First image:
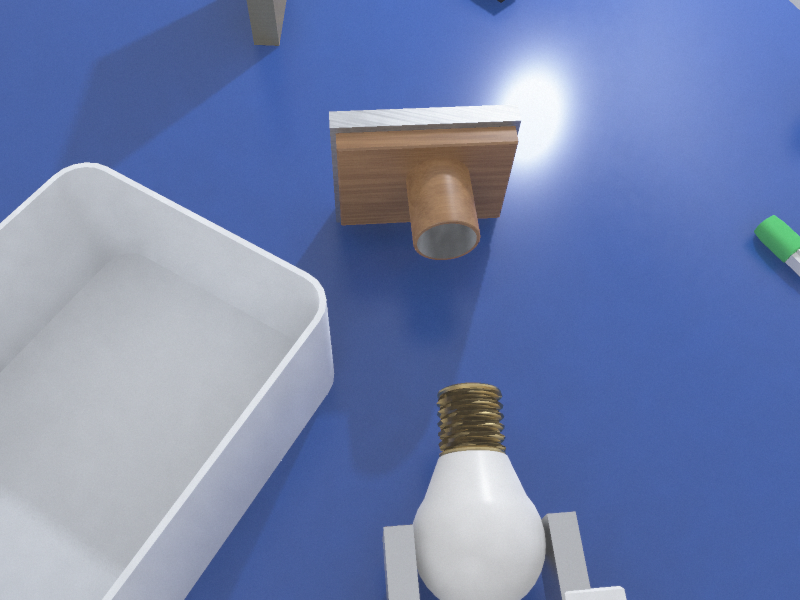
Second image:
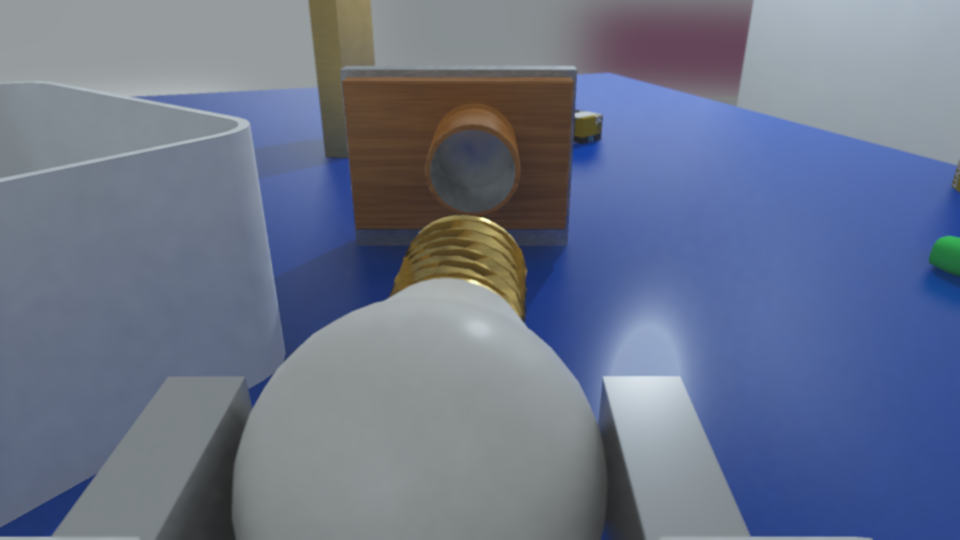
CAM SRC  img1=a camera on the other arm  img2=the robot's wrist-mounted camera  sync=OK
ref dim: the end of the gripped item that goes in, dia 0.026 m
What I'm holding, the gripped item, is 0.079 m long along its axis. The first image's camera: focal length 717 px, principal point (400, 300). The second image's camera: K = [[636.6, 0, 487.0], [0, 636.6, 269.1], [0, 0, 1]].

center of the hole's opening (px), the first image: (446, 241)
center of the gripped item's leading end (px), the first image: (468, 392)
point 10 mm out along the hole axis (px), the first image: (449, 260)
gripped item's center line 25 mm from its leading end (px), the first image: (472, 455)
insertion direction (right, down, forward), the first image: [-0.09, -0.86, 0.51]
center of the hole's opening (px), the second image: (472, 172)
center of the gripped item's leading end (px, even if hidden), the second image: (465, 268)
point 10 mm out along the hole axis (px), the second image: (472, 181)
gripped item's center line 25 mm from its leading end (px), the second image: (451, 339)
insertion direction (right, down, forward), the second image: [0.00, -0.42, 0.91]
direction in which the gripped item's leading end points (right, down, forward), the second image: [0.07, -0.50, 0.86]
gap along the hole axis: 72 mm
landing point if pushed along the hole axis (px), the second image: (472, 172)
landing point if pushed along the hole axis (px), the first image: (446, 241)

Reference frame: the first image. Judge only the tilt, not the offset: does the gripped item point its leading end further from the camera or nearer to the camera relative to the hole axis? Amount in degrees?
5° nearer

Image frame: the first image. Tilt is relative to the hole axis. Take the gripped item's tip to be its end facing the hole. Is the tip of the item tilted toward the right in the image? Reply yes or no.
yes

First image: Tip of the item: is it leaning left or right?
Right.

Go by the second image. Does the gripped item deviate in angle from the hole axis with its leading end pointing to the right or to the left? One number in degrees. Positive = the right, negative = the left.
3

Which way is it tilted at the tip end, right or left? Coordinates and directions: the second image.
right
